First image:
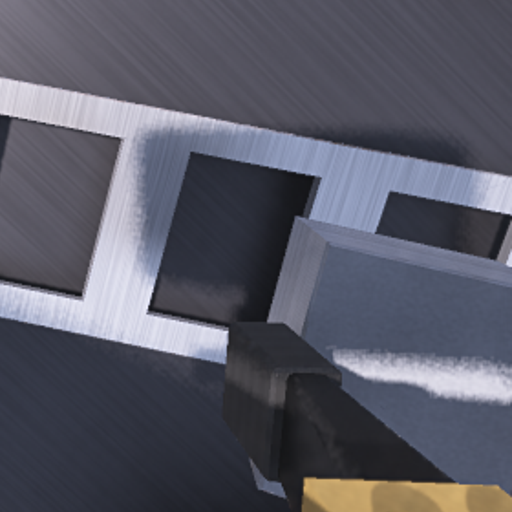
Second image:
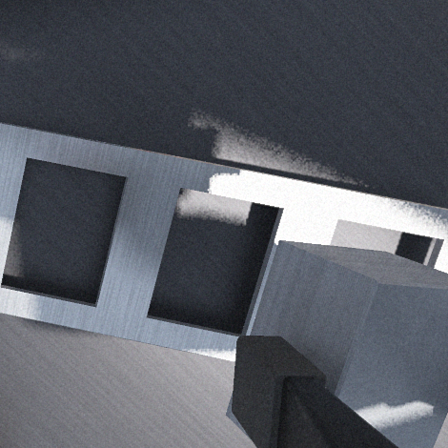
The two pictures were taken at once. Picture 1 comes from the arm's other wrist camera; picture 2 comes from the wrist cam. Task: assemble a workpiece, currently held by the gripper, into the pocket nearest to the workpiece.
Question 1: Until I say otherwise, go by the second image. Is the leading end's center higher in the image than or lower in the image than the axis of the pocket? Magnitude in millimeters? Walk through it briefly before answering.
Leading end at [303, 332], pocket at [213, 264]
Gap along the axis ≈ 52.1 mm
Pushed straight in, it lands at [213, 262]
Its miss has a component of 2.0 px up in the image
Scale that way ≈ 2.85 px/mm
Offset = 2.0 / 2.85 = 0.7 mm
Answer: Higher, 0.7 mm

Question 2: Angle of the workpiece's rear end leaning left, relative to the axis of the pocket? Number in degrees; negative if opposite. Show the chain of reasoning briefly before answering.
Leading end at [303, 332]
20 mm back along its center line: [392, 386]
If it were straight, that would be at [365, 380]
The difference has a component of 32.4 px right
At about 5.58 px/mm, that's 32.4 / 5.58 = 5.8 mm
Its rear end leans asin(5.8 / 20) = 17° that way, so its leading end points left
Answer: -17

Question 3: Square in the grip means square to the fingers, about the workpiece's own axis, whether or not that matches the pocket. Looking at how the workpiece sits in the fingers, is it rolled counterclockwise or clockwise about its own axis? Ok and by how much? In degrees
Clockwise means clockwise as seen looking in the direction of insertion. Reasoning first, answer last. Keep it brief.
Across its leading end, its midline runs from [277, 411] to [331, 247]
Square in the fingers, that would run from [291, 409] to [317, 247]
So it's rolled about 11° clockwise
Answer: Clockwise, 11°

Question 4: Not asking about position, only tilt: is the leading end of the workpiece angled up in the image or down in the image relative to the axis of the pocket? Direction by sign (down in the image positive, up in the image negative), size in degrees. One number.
-5

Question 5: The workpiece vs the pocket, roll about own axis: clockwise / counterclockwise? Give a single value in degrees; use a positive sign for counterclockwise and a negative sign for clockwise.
1

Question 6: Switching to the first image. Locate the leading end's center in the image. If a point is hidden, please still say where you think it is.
[358, 347]

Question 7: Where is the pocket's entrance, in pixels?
[231, 247]

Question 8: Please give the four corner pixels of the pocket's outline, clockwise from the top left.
[190, 151], [321, 177], [270, 340], [146, 314]

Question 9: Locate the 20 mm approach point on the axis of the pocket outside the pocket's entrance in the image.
[269, 276]

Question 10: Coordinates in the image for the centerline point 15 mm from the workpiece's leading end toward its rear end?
[389, 384]

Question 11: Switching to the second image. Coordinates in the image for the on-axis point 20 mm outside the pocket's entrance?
[239, 285]

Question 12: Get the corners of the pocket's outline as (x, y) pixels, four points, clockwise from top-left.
[180, 187], [284, 208], [245, 338], [146, 317]

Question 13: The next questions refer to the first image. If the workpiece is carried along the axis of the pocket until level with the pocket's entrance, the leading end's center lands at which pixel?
[230, 250]

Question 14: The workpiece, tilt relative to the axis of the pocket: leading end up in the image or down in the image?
Down

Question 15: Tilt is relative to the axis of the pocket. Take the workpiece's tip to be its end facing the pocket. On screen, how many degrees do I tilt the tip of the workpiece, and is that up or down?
5°, up

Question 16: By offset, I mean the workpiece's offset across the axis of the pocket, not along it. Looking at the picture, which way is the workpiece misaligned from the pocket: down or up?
Down
